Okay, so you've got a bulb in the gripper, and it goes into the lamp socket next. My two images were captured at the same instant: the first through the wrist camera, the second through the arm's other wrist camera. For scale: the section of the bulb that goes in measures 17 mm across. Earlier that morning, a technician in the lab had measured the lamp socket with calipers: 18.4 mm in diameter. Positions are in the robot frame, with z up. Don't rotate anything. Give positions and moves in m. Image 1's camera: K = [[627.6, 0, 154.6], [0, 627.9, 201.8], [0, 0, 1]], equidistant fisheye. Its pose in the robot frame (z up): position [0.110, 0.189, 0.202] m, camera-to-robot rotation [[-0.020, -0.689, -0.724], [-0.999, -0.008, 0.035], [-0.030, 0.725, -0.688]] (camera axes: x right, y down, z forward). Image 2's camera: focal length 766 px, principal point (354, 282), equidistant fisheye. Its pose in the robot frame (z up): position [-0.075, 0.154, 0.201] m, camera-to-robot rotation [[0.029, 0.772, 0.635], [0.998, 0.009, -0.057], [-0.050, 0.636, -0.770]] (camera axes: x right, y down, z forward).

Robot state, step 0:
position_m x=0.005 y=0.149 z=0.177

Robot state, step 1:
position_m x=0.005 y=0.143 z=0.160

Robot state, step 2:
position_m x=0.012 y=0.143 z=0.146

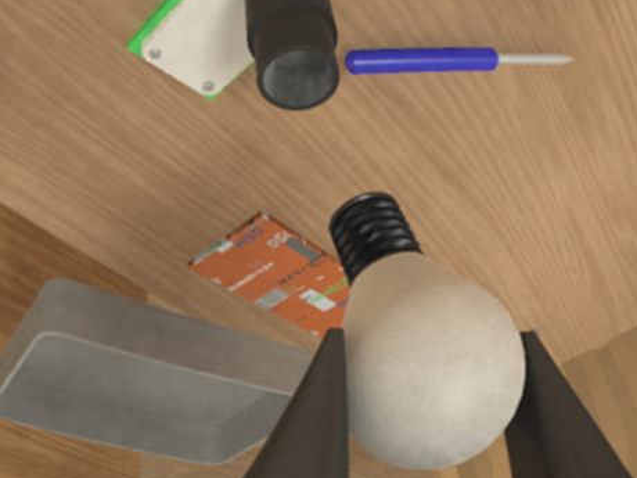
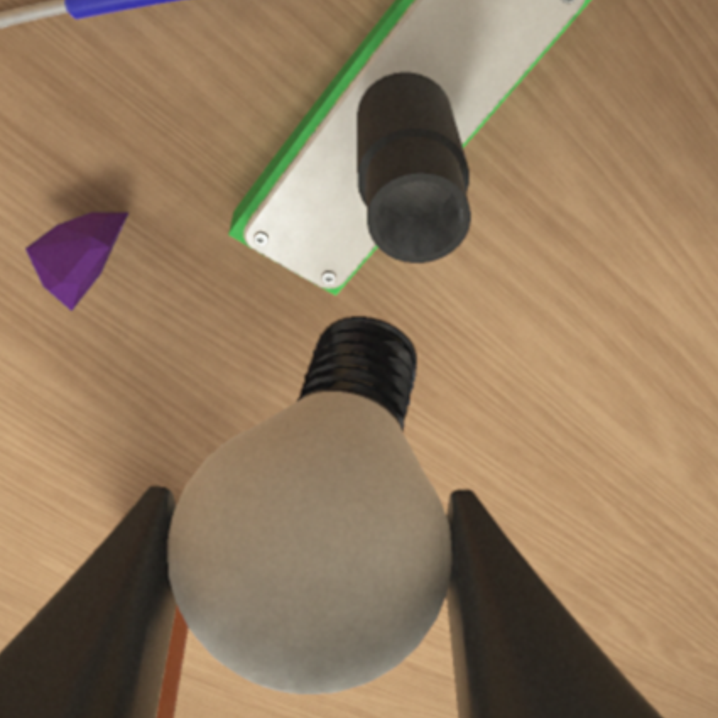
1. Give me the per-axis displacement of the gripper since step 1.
x=0.007 y=0.000 z=-0.014
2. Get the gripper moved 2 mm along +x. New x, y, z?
x=0.014 y=0.143 z=0.146
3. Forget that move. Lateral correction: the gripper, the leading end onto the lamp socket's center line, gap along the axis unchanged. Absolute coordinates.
x=0.014 y=0.154 z=0.146
